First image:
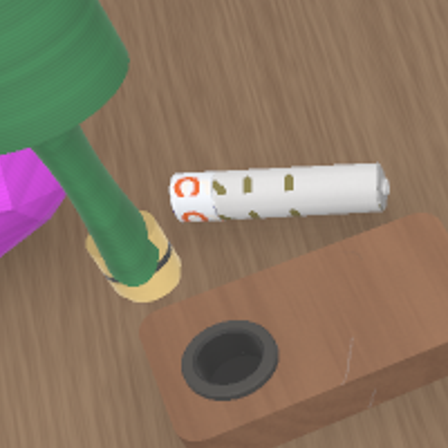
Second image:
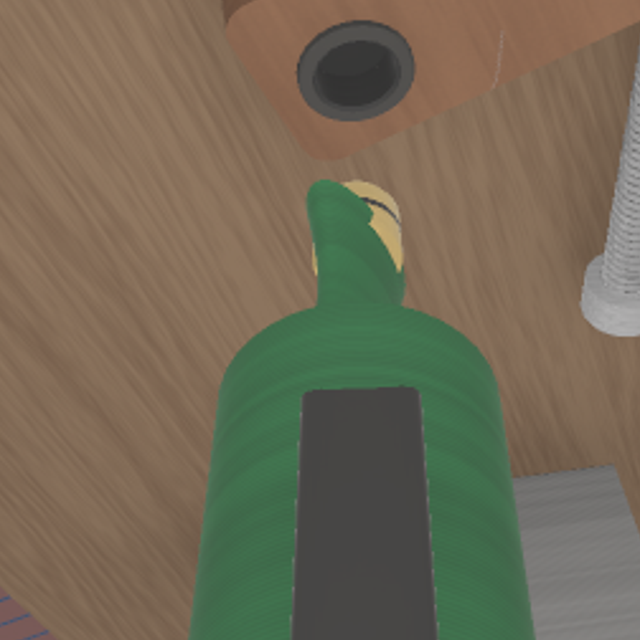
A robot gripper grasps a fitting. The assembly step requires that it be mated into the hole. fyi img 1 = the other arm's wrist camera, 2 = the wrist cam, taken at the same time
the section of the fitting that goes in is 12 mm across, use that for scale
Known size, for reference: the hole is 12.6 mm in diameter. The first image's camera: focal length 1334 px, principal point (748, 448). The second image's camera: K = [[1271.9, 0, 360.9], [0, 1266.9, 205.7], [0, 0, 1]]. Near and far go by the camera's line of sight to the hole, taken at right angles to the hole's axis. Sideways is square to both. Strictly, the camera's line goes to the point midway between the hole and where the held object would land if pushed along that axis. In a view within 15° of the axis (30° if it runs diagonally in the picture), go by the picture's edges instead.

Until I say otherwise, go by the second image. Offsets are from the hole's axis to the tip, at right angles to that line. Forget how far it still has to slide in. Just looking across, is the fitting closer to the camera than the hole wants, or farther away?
farther away
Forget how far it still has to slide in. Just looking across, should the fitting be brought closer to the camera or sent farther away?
closer
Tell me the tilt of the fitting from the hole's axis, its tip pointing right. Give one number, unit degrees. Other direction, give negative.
6
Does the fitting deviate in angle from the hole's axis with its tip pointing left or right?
Right
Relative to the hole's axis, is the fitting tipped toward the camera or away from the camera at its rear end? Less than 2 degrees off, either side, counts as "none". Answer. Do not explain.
Toward
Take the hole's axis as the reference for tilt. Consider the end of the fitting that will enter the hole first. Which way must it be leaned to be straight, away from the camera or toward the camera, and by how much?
Toward the camera, 10°
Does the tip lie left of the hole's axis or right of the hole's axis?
Left
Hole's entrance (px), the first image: (228, 356)
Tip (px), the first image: (153, 282)
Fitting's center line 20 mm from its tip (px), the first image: (95, 195)
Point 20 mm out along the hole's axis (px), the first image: (193, 293)
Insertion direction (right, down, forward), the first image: [-0.01, 0.52, 0.86]
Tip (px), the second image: (356, 210)
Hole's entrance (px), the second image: (357, 76)
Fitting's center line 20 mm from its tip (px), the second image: (357, 298)
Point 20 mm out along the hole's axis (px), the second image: (378, 159)
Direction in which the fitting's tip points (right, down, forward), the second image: [-0.01, -0.56, 0.83]
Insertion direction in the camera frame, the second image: [-0.15, -0.67, 0.73]
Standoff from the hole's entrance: 27.0 mm
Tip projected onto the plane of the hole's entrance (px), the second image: (330, 93)
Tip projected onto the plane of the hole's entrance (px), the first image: (204, 369)
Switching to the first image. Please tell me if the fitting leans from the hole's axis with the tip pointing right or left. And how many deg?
Right, 3 degrees
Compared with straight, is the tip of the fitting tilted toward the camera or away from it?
The tip is tilted 12° toward the camera.
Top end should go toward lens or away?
toward
